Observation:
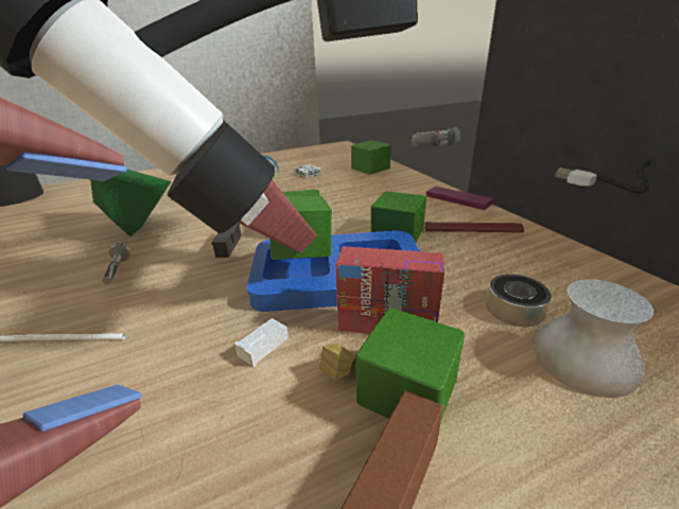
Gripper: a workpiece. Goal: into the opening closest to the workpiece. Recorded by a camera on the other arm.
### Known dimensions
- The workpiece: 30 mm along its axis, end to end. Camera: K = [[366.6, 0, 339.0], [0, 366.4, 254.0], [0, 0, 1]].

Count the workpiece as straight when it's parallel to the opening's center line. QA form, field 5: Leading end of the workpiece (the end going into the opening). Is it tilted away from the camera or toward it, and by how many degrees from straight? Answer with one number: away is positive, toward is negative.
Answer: -8°
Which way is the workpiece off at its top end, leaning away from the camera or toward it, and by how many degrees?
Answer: Away from the camera, 8°
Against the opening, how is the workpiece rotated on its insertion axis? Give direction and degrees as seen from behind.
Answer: Anticlockwise 7°
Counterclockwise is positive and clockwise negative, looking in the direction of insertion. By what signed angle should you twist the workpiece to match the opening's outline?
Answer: -7°
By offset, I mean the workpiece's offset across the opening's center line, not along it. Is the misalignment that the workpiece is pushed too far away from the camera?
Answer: No
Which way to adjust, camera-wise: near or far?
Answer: Far.
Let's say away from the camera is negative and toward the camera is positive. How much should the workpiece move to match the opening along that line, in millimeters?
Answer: -9.4 mm
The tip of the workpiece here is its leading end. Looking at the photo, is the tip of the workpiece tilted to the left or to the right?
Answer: To the left.
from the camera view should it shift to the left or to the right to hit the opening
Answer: to the left
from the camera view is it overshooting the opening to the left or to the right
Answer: to the right
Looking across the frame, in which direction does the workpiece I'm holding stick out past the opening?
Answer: To the right.
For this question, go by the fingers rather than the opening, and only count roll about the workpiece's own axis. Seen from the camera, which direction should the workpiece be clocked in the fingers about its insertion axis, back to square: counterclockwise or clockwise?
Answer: counterclockwise
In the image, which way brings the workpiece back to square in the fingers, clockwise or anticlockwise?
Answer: anticlockwise
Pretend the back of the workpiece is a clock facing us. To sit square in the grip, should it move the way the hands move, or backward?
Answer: It should move backward, 7°.
